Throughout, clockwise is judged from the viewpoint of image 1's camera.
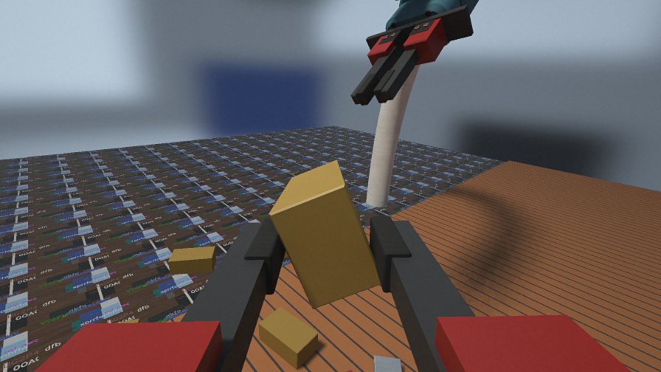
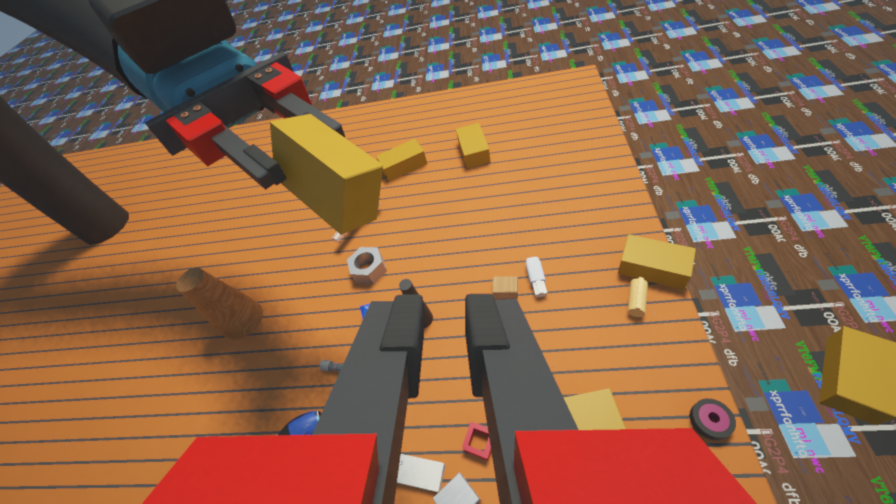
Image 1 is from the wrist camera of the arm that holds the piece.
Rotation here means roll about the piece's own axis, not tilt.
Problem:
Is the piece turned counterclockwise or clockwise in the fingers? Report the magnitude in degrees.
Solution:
21.0 degrees counterclockwise
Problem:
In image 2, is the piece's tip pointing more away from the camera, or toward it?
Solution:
toward
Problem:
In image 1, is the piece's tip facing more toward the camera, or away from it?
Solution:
away
